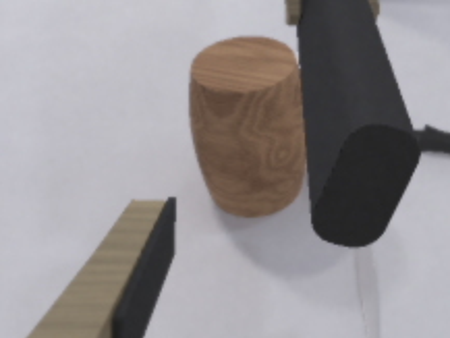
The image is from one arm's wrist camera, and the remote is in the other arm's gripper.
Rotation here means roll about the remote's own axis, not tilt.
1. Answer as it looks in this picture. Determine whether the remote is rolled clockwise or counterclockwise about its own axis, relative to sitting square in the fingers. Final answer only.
clockwise

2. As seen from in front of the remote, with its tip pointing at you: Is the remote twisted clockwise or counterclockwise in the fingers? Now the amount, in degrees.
clockwise, 17°

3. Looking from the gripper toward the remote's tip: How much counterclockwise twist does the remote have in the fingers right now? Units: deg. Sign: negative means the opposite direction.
17
